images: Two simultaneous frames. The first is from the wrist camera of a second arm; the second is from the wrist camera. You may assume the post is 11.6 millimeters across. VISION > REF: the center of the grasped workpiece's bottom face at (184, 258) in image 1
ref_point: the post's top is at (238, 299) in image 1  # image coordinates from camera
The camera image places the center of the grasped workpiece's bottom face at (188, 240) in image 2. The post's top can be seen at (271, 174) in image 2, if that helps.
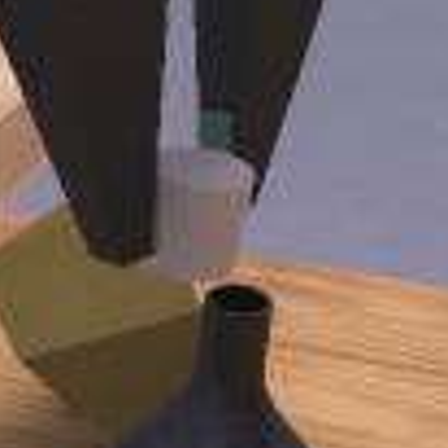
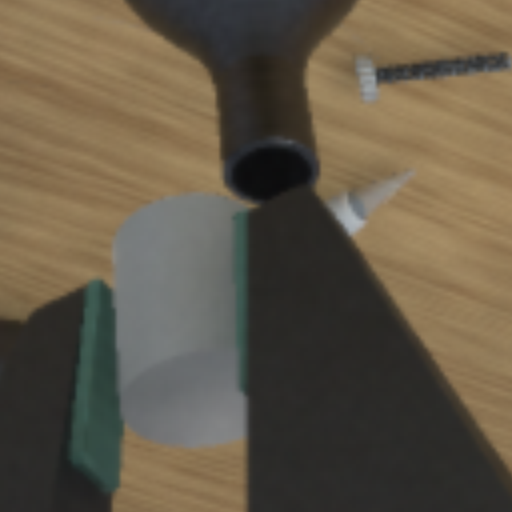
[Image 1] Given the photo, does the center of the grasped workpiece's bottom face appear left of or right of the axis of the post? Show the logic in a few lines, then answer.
Leading end at (184, 258), post at (238, 299)
Gap along the axis ≈ 8.2 mm
Pushed straight on, it lands at (180, 302)
Its miss has a component of 57.8 px left
Scale that way ≈ 6.06 px/mm
Offset = 57.8 / 6.06 = 9.5 mm
Final answer: Left
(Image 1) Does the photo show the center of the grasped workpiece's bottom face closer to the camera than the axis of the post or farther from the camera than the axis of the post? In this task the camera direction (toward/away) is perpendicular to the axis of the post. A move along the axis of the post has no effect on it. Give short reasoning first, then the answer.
Image 1: leading end at (184, 258), post at (238, 299)
Image 2: leading end at (188, 240), post at (271, 174)
Let g be the gap along the axis, d the offset away from image 1's camera, and s the offset to the right in image 1
s ≈ -9.5 mm
In image 1 it looks 5.5 mm out along the axis: 0.88 g + 0.47 d + 0.01 s = 5.5
In image 2 it looks 5.6 mm out along the axis: 0.8 g - 0.53 d + 0.29 s = 5.6
Solving: g = 8.2 mm, d = -3.4 mm
Final answer: Closer
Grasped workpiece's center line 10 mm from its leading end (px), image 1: (194, 202)
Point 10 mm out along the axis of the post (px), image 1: (245, 245)
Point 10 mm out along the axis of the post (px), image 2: (281, 256)
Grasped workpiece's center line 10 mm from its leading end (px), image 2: (198, 335)
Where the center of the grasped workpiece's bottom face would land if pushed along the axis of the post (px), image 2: (185, 174)
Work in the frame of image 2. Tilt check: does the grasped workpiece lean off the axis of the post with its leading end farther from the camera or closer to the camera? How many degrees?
2° closer
